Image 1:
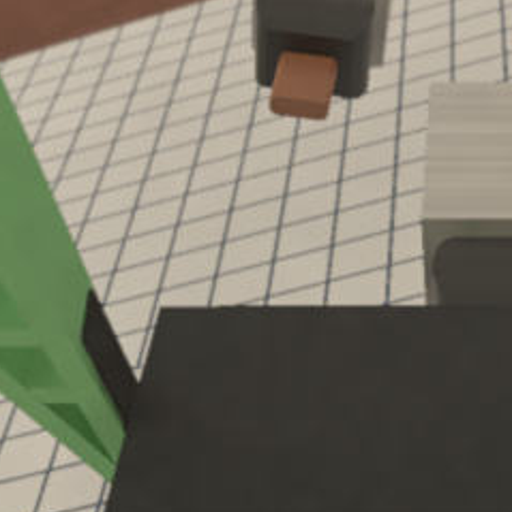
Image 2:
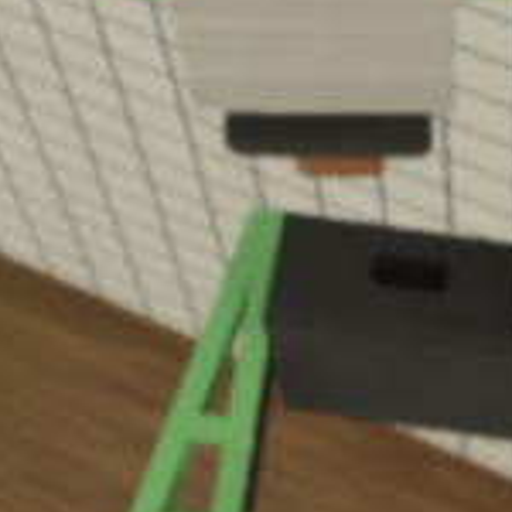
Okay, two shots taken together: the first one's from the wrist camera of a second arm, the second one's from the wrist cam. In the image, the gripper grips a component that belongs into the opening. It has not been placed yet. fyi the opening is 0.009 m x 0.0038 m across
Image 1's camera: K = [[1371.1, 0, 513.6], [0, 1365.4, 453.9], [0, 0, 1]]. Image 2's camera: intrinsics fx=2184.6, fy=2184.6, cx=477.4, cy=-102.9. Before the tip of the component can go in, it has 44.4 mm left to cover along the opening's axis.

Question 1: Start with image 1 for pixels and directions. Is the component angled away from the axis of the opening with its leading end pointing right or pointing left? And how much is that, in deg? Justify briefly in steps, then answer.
Leading end at [298, 108]
30 mm back along its center line: [321, 9]
If it were straight, that would be at [318, 7]
The difference has a component of 3.0 px right
At about 6.52 px/mm, that's 3.0 / 6.52 = 0.5 mm
Its tail end leans asin(0.5 / 30) = 1° that way, so its leading end points left
Answer: 1 deg left

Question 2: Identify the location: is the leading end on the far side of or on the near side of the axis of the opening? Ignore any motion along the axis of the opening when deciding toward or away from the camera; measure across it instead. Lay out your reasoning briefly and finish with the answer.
Image 1: leading end at [298, 108], opening at [301, 344]
Image 2: leading end at [340, 162], opening at [409, 272]
Let g be the gap along the axis, d the offset away from image 1's camera, and s the offset to the right in image 1
s ≈ -5.6 mm
In image 1 it looks 32.8 mm out along the axis: 0.66 g - 0.75 d - 0.02 s = 32.8
In image 2 it looks 10.6 mm out along the axis: 0.34 g + 0.94 d + 0.01 s = 10.6
Solving: g = 44.2 mm, d = -4.7 mm
Answer: Near side

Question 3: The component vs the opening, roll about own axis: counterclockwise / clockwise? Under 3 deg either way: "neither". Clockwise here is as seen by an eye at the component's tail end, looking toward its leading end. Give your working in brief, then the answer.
Across its leading end, its midline runs from [270, 105] to [326, 112]
Matched to the opening, that would run from [270, 108] to [326, 108]
So it's rolled about 8° counterclockwise
Answer: Counterclockwise

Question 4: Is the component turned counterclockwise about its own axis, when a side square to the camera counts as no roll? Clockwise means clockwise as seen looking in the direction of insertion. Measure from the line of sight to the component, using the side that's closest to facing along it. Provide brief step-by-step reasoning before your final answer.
Across its leading end, its midline runs from [270, 105] to [326, 112]
Square to the camera, that would run from [270, 101] to [326, 116]
So it's rolled about 9° clockwise
Answer: No

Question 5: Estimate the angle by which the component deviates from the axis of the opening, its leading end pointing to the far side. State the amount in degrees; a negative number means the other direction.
0

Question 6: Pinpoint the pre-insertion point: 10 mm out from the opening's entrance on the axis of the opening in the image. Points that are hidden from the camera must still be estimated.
[309, 293]

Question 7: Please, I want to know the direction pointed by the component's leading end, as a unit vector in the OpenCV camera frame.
[0.00, 0.70, -0.71]

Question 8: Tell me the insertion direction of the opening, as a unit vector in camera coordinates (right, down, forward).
[0.01, 0.71, -0.71]

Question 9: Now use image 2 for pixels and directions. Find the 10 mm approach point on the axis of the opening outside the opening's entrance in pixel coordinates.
[407, 240]

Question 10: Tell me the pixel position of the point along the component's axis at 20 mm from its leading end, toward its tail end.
[331, 70]

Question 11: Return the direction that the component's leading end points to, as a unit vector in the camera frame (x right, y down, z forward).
[-0.01, 0.50, 0.87]

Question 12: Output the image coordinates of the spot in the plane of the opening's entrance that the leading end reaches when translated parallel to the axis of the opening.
[363, 318]

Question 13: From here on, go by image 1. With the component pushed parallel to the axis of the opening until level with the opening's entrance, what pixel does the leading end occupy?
[260, 306]
